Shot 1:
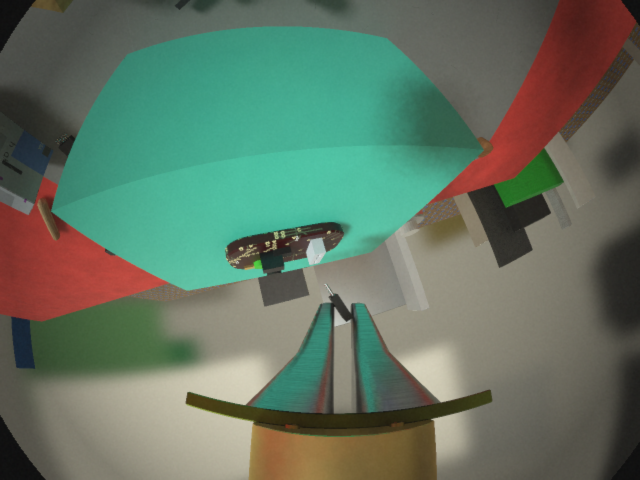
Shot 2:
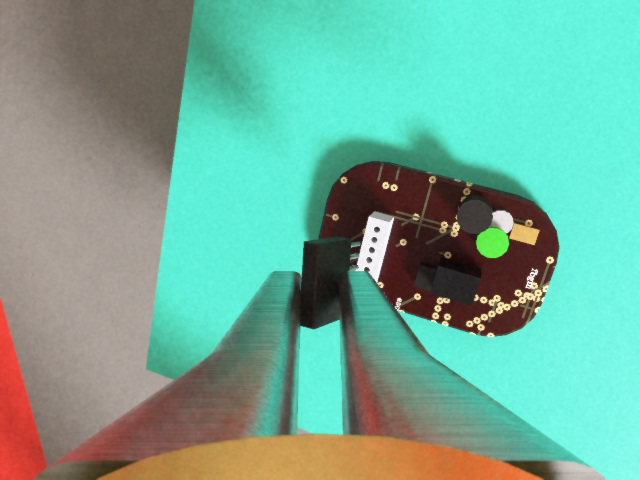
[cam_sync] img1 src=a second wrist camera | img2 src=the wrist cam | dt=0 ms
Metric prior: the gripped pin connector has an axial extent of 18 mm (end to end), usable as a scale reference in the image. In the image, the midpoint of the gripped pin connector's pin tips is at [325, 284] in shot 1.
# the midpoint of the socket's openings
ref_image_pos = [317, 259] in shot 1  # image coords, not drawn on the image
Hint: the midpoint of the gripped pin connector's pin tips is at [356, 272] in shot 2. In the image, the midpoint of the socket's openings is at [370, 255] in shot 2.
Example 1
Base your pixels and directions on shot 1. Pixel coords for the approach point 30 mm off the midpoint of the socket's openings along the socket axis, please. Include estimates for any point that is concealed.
[335, 322]

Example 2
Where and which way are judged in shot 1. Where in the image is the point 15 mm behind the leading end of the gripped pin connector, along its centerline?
[343, 312]

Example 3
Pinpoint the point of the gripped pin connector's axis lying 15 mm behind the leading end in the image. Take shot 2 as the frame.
[317, 283]

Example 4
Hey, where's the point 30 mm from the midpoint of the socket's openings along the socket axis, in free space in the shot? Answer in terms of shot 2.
[337, 296]

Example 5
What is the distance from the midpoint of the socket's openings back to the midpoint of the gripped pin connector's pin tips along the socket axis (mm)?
12.3 mm

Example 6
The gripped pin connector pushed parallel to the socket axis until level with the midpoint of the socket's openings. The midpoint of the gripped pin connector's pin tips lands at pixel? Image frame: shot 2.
[368, 258]

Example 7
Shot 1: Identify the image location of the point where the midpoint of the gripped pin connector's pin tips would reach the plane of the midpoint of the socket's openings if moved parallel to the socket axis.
[318, 258]

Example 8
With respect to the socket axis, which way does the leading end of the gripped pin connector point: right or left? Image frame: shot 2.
right

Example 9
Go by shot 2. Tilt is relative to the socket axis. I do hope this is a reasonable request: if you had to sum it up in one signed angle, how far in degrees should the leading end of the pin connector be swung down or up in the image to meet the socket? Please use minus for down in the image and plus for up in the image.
+7°

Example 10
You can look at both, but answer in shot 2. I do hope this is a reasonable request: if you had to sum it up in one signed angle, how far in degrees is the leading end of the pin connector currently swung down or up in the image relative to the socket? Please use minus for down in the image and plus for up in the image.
-7°

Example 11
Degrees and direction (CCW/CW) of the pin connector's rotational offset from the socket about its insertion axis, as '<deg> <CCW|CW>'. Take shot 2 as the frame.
12 CCW

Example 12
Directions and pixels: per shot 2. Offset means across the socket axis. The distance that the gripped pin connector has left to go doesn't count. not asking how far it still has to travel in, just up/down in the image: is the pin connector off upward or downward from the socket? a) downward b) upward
a
